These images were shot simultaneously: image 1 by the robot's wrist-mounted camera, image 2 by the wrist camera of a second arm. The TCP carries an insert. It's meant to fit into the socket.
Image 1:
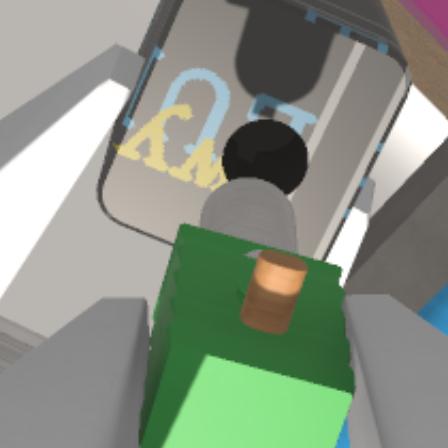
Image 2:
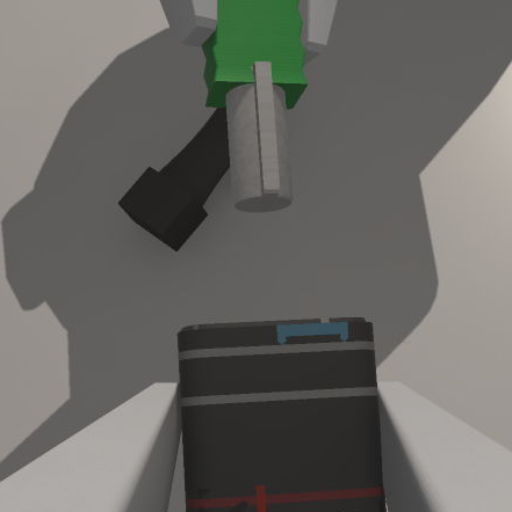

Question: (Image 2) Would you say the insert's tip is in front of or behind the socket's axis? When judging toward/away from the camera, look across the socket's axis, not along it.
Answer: in front
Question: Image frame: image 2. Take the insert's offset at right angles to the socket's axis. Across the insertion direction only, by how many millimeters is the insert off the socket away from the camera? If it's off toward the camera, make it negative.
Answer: -0.6 mm
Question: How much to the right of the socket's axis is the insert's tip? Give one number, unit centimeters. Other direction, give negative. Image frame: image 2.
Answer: -0.23
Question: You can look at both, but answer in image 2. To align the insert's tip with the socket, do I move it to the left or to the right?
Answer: right
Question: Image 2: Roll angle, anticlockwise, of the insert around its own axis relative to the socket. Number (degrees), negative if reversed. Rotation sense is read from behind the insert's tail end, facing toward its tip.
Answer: 8
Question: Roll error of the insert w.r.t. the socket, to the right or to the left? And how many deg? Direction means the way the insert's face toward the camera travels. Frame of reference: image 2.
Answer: 8° right
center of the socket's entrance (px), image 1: [265, 160]
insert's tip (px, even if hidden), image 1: [247, 221]
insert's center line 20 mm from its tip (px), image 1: [246, 294]
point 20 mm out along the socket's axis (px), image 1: [268, 218]
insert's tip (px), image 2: [263, 204]
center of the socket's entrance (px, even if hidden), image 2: [284, 331]
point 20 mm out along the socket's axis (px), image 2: [277, 218]
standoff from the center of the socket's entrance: 2.25 cm
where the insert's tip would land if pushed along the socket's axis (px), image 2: [270, 331]
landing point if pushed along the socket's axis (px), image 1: [246, 155]
